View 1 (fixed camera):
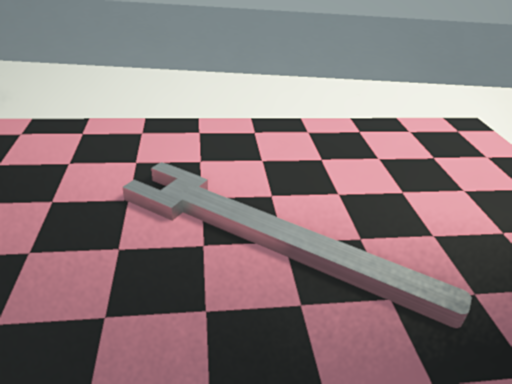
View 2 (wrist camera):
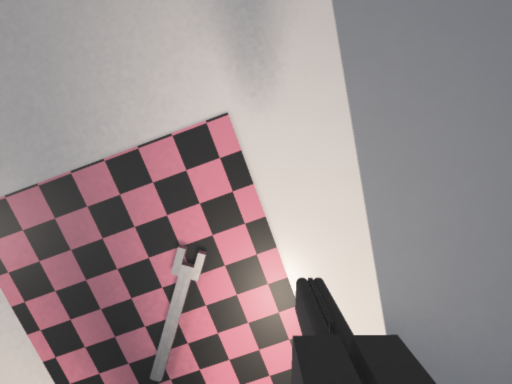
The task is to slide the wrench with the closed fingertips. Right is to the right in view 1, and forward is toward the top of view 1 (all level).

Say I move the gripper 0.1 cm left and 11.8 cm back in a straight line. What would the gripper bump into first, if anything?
Nothing
